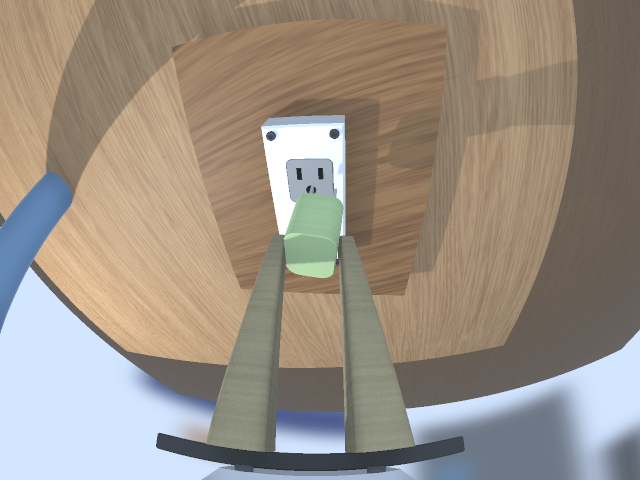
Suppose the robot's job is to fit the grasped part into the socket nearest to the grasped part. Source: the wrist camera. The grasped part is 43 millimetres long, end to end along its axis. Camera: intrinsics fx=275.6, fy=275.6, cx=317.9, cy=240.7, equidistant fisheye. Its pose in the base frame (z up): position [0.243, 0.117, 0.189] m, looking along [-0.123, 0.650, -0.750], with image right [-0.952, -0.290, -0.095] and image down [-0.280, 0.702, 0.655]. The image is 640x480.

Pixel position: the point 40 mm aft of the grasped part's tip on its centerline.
(311, 252)

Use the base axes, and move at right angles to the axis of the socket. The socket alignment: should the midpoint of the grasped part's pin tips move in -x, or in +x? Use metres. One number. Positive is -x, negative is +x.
-0.010

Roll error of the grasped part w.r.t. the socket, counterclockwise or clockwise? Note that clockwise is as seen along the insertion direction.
clockwise

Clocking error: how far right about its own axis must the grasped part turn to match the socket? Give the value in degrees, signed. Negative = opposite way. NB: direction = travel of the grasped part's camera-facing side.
-6

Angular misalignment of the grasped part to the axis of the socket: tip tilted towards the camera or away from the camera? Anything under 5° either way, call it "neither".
towards

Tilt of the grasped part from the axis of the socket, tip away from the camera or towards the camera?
towards

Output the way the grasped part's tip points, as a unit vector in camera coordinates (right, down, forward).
[0.16, -0.74, 0.65]

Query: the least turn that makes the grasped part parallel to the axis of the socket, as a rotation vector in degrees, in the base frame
[8, -2, 0]

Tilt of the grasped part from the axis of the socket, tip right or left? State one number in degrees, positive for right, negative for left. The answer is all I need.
2

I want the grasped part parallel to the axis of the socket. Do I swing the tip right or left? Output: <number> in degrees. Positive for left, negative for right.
2

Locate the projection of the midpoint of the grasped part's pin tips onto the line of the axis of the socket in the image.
(307, 191)

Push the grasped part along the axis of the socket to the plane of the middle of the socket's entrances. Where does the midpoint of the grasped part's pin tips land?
(325, 187)

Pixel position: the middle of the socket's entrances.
(310, 181)

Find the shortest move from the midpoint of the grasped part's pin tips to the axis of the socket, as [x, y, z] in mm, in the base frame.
[9.6, -1.0, 0.0]

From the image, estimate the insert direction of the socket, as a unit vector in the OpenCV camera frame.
[0.10, -0.65, 0.75]

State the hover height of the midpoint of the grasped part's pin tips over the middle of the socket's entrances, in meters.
0.012 m

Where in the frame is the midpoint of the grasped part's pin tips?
(323, 198)
